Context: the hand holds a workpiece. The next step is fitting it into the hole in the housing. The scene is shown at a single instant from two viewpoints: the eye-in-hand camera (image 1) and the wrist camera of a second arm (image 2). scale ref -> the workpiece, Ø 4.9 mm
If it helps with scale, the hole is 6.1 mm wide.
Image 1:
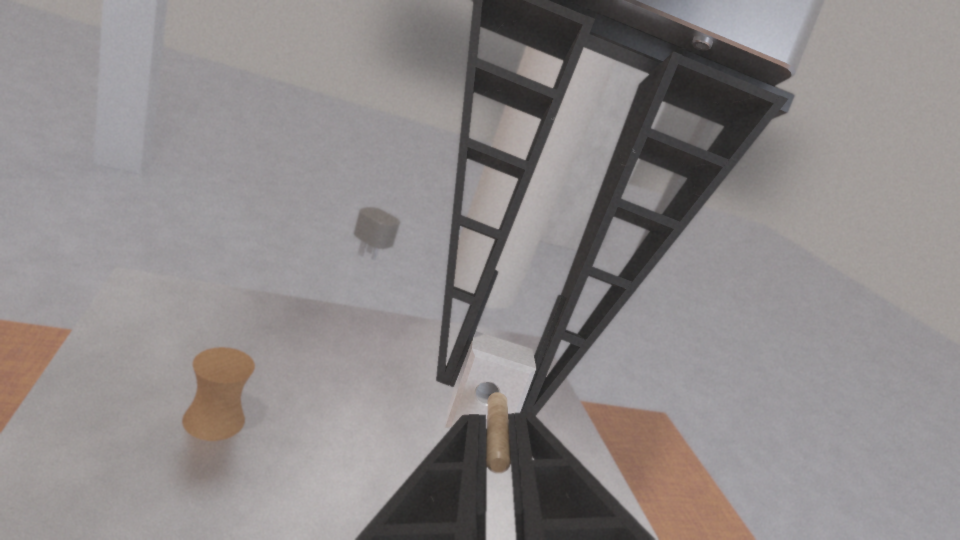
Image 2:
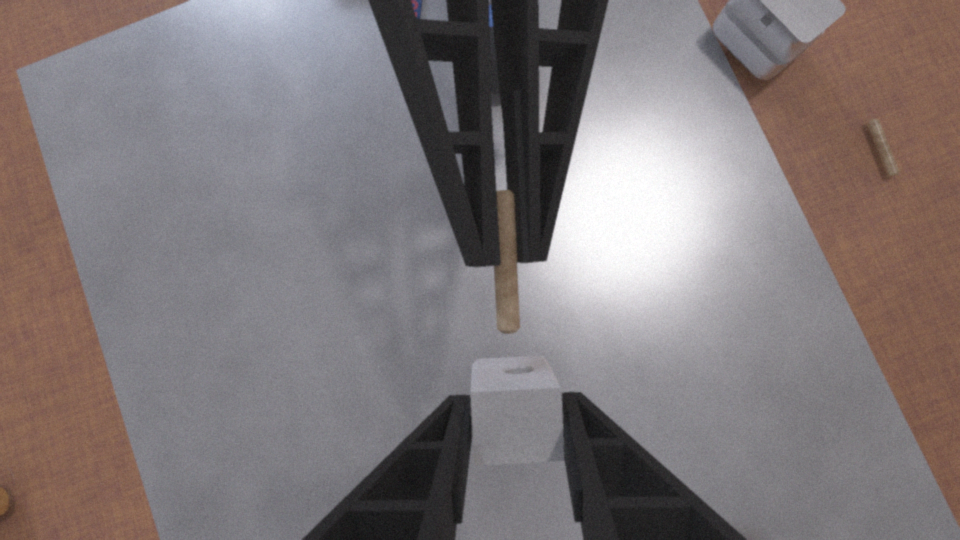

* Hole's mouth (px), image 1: (487,393)
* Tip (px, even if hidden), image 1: (497,400)
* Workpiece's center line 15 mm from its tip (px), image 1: (497,430)
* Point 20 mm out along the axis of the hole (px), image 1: (486,431)
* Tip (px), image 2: (508,332)
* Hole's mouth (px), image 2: (518,369)
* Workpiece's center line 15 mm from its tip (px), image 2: (505,259)
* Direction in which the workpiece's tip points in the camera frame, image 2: [0.05, 1.00, 0.07]
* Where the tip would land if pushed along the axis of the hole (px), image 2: (510,373)
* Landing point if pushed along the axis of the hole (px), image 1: (497,385)
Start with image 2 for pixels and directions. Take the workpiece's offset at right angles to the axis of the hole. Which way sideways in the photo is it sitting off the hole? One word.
left
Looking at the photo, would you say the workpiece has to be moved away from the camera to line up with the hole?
Yes
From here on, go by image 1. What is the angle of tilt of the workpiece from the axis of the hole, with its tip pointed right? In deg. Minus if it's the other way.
0.0
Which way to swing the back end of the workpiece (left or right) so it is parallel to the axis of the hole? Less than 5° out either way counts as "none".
none
